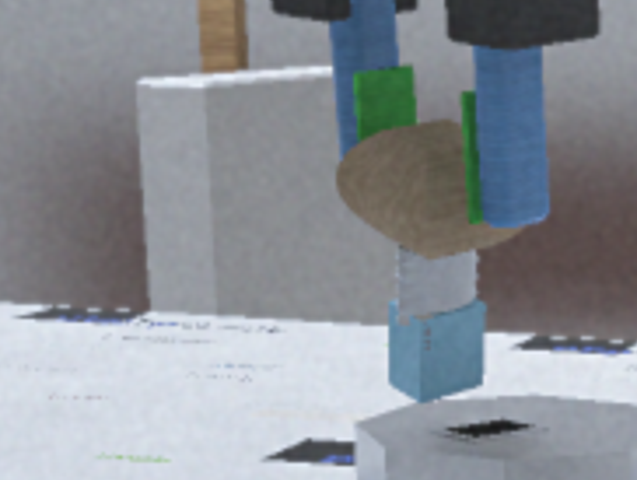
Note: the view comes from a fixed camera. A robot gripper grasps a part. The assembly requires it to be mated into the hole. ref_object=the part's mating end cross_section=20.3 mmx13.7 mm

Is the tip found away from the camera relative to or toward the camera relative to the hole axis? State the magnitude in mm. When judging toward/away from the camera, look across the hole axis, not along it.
Unclear from this view: probably between 4.0 mm toward and 15.0 mm away. I'd look again from closer, or from another side.
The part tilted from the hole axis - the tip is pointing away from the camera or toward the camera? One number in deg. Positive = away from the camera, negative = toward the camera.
15
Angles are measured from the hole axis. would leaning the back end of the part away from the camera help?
yes
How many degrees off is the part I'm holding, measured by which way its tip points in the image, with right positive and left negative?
-2°
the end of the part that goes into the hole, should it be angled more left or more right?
right
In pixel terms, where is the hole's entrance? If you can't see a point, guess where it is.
(489,428)
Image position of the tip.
(435,386)
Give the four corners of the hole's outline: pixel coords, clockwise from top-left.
(440,429), (503,419), (537,427), (475,437)
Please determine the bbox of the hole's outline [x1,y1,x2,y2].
[440, 419, 537, 437]
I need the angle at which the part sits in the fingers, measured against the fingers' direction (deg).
10°
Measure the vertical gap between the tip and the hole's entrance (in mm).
10.3 mm
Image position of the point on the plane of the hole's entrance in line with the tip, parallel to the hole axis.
(437,424)
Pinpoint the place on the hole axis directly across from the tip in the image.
(488,389)
